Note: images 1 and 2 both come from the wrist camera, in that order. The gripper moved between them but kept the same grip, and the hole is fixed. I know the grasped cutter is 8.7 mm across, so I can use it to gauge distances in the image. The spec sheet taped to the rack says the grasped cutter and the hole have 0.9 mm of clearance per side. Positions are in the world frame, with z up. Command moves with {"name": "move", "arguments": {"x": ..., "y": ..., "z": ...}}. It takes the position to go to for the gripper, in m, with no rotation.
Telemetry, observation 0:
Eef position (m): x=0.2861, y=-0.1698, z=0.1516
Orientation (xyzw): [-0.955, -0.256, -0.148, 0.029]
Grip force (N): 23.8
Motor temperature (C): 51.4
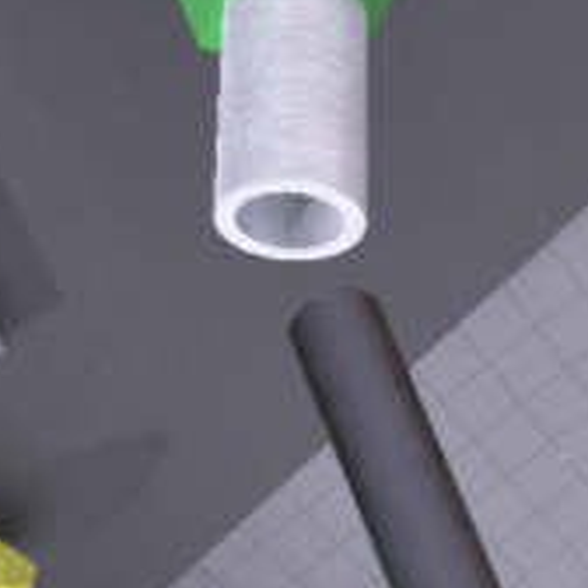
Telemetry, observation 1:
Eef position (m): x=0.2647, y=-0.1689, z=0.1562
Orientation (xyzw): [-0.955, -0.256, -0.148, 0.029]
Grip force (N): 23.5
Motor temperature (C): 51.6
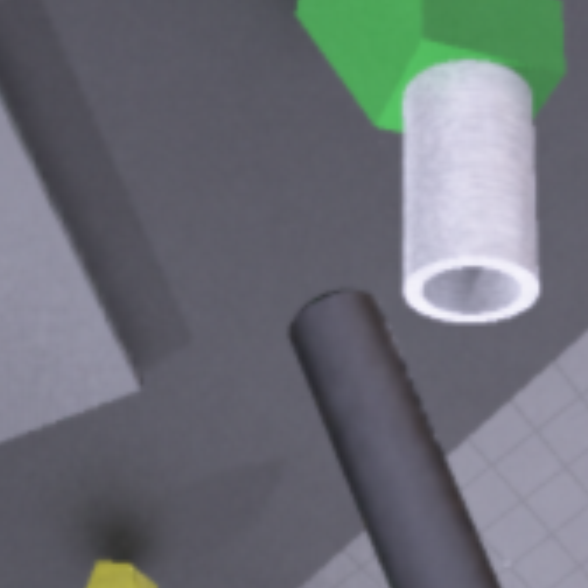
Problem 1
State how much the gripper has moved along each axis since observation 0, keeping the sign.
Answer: x=-0.0214, y=0.0009, z=0.0046
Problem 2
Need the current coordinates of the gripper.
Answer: x=0.2647, y=-0.1689, z=0.1562
